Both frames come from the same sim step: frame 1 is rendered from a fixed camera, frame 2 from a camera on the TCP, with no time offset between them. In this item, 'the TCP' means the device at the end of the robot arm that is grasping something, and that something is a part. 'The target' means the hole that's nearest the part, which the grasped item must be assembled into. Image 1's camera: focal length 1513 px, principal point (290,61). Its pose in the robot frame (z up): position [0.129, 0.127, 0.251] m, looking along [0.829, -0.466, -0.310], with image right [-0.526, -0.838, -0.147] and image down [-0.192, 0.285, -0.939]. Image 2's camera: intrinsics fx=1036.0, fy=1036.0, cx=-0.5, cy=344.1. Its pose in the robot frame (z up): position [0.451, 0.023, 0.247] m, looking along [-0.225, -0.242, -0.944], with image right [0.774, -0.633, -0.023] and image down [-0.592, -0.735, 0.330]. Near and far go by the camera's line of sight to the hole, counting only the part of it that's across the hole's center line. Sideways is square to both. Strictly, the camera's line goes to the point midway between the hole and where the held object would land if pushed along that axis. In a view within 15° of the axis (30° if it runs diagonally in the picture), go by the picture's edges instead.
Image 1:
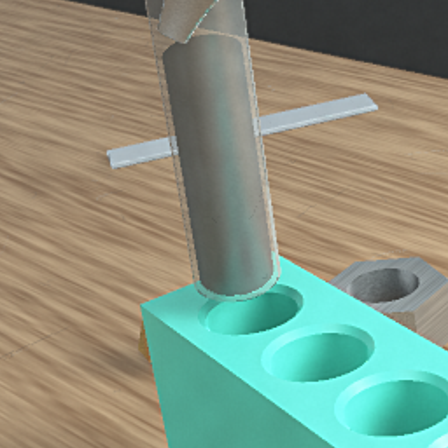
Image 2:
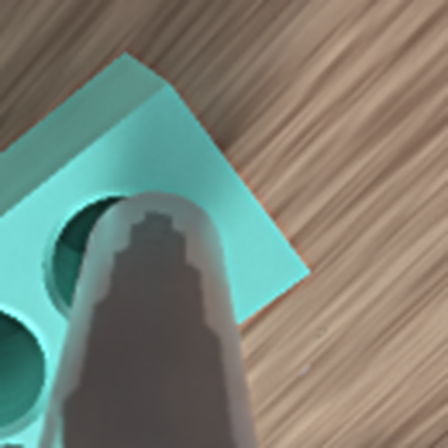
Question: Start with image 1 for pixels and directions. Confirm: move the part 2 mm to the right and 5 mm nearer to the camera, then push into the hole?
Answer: Not yet. Swing the part's tail end 8° further from the camera, pivoting on its tip. Then make that move, and slide it straight in.
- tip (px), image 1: (237,279)
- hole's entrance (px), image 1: (250,308)
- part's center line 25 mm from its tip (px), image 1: (224,194)
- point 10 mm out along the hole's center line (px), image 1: (244,272)
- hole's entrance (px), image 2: (121,266)
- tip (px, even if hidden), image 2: (154,256)
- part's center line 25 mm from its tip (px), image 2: (152,308)
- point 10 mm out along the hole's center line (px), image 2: (126,282)
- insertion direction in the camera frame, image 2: [0.02, -0.33, 0.94]
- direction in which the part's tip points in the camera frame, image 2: [0.15, -0.37, 0.92]
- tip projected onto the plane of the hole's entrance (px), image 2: (150,247)
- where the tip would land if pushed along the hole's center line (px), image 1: (241,300)
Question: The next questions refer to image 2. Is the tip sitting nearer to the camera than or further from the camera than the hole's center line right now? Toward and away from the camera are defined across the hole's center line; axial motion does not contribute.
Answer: nearer
